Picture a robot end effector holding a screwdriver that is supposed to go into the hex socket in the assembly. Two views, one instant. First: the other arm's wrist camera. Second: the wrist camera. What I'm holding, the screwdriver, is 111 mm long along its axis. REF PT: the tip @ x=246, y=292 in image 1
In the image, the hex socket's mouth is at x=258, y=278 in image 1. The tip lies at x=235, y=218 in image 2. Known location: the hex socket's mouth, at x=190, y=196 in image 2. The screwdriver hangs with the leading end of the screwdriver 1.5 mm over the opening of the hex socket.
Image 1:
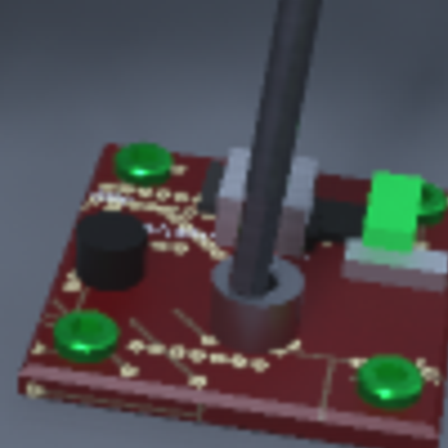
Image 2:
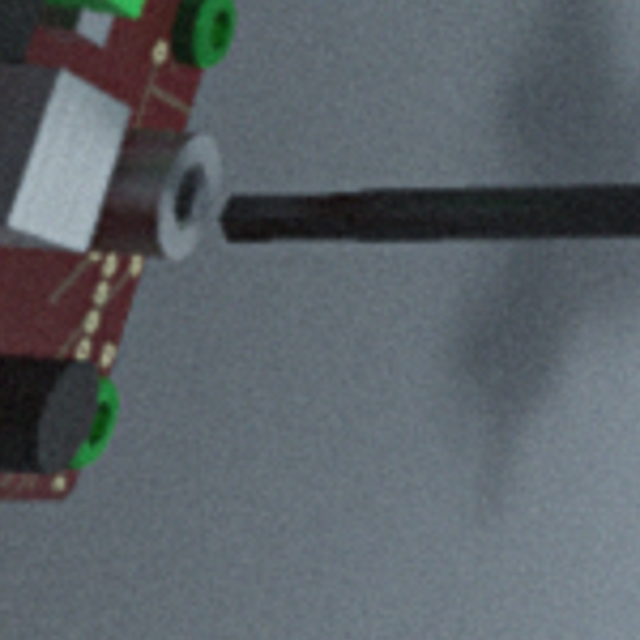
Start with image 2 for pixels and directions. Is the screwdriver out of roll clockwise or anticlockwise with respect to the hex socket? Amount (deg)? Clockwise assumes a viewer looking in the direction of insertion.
Unclear from this view: probably between 36 degrees clockwise and 0 degrees. A closer look or another angle would help.
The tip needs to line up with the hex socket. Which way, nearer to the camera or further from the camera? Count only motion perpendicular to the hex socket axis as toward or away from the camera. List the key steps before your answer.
Image 2: tip at x=235, y=218, hex socket at x=190, y=196
Image 1: tip at x=246, y=292, hex socket at x=258, y=278
Let g be the gap along the axis, d the offset away from image 2's camera, and s the offset downward in image 2
s ≈ 1.3 mm
In image 2 it looks 3.0 mm out along the axis: 0.94 g + 0.34 d = 3.0
In image 1 it looks -1.5 mm out along the axis: 0.82 g - 0.58 d - 0.03 s = -1.5
Solving: g = 1.5 mm, d = 4.7 mm
=> nearer
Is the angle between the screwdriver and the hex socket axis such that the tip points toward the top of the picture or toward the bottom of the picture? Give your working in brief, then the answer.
Tip at x=235, y=218
20 mm back along its center line: x=493, y=213
If it were straight, that would be at x=527, y=245
The difference has a component of 28.3 px toward the top of the picture
At about 13.31 px/mm, that's 28.3 / 13.31 = 2.1 mm
Its tail end leans asin(2.1 / 20) = 6° that way, so its tip points toward the bottom of the picture
=> down
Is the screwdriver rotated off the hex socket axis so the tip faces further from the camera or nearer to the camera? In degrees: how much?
further, 20 degrees
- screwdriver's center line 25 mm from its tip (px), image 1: x=293, y=40
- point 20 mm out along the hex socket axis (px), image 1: x=274, y=105
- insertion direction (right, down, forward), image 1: [-0.05, 0.82, 0.58]
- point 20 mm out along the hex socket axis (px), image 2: x=496, y=225
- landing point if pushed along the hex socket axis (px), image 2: x=212, y=216
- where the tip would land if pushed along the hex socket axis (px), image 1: x=245, y=305
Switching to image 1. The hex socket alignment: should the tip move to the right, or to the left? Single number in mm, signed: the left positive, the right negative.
-1.0
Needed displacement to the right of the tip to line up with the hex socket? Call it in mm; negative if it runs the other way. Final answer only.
1.0
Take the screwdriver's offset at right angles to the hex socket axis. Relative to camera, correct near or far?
Far
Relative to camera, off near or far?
Near
